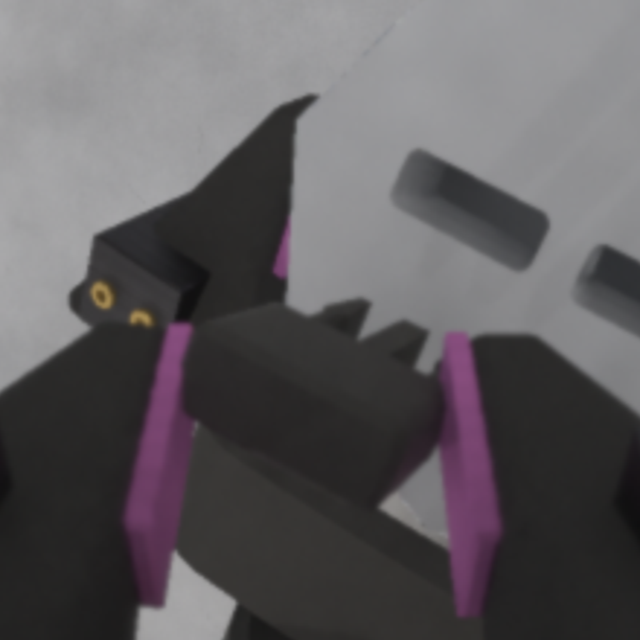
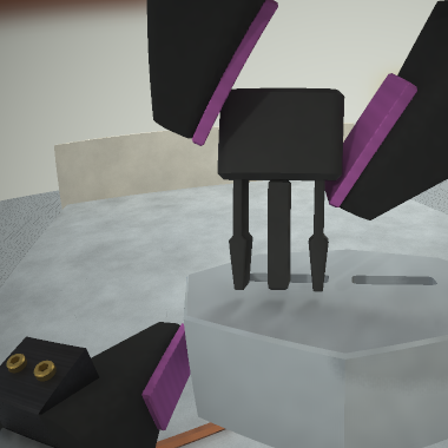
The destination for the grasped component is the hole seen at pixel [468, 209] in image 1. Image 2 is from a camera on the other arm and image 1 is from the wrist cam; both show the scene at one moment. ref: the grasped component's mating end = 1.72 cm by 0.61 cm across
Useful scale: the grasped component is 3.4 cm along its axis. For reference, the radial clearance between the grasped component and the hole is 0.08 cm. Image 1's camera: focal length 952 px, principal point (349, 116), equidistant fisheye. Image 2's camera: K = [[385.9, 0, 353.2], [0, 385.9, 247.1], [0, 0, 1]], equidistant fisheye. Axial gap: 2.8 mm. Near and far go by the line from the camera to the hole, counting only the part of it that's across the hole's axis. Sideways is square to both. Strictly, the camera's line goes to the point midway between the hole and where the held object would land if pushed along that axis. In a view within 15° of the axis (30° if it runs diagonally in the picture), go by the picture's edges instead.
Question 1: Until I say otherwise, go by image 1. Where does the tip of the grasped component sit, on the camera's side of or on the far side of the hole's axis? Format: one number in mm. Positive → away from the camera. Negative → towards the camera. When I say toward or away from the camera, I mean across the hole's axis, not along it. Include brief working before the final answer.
Image 1: leading end at (408, 347), hole at (468, 209)
Image 2: leading end at (279, 286), hole at (286, 277)
Let g be the gap along the axis, d the offset away from image 1's camera, and s the offset downward in image 1
s ≈ 11.7 mm
In image 1 it looks 10.3 mm out along the axis: 0.28 g + 0.94 d - 0.19 s = 10.3
In image 2 it looks -1.5 mm out along the axis: 0.97 g - 0.17 d - 0.19 s = -1.5
Solving: g = 2.9 mm, d = 12.5 mm
Answer: 12.5
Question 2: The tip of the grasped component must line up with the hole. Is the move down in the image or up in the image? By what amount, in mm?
up, 11.7 mm
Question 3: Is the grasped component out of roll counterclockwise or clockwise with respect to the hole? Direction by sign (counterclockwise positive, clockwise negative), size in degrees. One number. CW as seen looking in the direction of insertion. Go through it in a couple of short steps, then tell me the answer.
Across its leading end, its midline runs from (350, 319) to (468, 376)
Matched to the hole, that would run from (352, 314) to (466, 380)
So it's rolled about 4° counterclockwise
Answer: 4
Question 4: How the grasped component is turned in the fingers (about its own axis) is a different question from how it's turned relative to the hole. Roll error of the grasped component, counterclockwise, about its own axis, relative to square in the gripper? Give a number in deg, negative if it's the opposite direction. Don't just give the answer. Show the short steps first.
Across its leading end, its midline runs from (350, 319) to (468, 376)
Square in the fingers, that would run from (346, 341) to (474, 353)
So it's rolled about 20° clockwise
Answer: -20
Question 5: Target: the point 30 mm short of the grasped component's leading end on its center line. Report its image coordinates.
(300, 407)
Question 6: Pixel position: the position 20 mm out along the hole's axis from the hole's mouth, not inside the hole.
(411, 223)
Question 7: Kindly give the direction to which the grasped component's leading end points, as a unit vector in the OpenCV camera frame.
[0.37, 0.05, 0.93]
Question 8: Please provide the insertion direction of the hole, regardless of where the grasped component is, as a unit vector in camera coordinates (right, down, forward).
[0.39, 0.03, 0.92]
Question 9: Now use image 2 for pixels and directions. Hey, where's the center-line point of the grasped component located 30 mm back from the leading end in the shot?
(282, 117)
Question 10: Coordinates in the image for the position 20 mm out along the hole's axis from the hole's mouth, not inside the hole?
(286, 187)
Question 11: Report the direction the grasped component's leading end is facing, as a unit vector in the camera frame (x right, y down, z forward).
[-0.03, 0.99, 0.14]
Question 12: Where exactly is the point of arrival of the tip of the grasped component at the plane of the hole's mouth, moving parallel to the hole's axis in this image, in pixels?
(280, 301)
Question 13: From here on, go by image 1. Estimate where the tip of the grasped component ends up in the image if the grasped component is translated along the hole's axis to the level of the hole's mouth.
(416, 342)
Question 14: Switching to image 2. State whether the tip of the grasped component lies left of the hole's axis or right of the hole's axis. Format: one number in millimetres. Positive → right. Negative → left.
-1.5
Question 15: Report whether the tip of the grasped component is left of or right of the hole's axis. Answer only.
left
